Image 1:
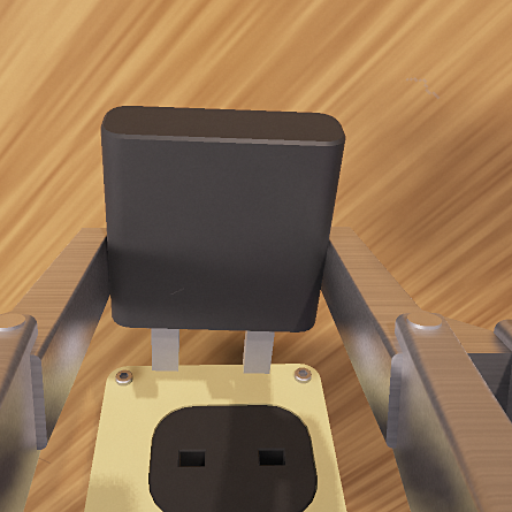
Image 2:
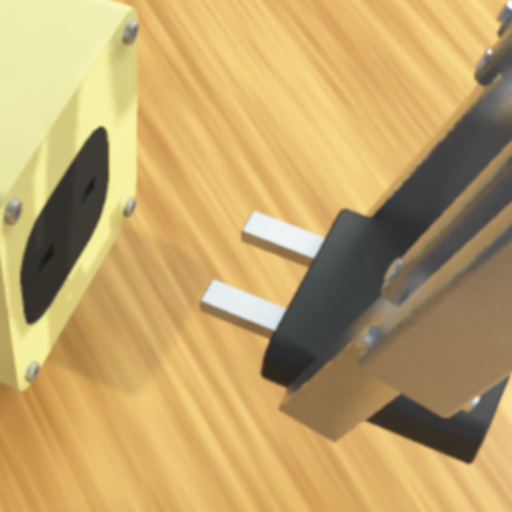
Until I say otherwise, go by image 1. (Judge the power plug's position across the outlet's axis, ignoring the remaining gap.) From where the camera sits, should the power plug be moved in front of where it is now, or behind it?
behind

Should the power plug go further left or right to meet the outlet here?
right

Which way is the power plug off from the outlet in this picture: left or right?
left

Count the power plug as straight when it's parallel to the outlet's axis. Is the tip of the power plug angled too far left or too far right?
Too far left
